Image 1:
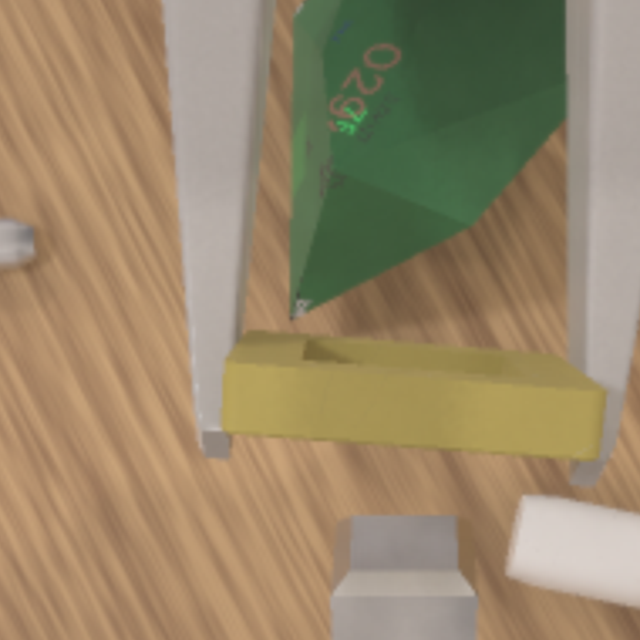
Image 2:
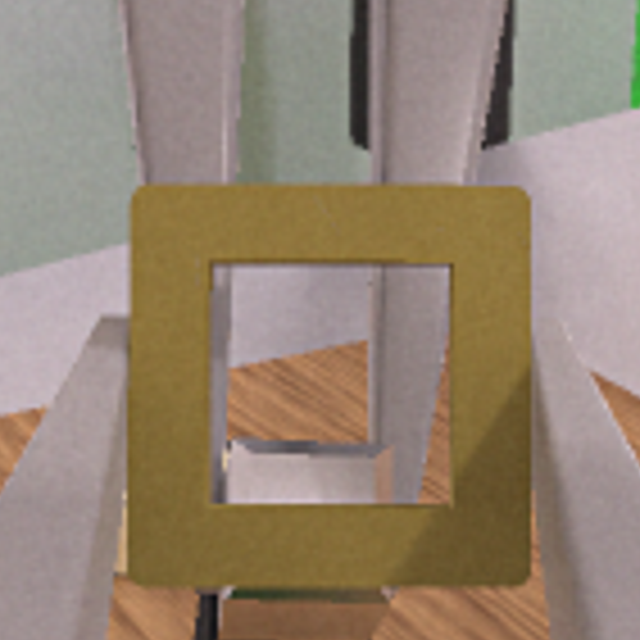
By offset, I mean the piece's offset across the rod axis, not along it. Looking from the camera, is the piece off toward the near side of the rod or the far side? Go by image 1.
Near side
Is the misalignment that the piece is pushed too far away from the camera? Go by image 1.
No
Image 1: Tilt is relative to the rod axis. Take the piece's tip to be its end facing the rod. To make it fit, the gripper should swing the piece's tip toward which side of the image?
Right
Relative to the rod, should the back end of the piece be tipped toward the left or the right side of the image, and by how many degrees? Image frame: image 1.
Toward the left side, 4.7 degrees
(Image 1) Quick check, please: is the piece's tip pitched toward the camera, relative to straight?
Yes
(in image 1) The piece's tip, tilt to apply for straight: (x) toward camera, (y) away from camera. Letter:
y
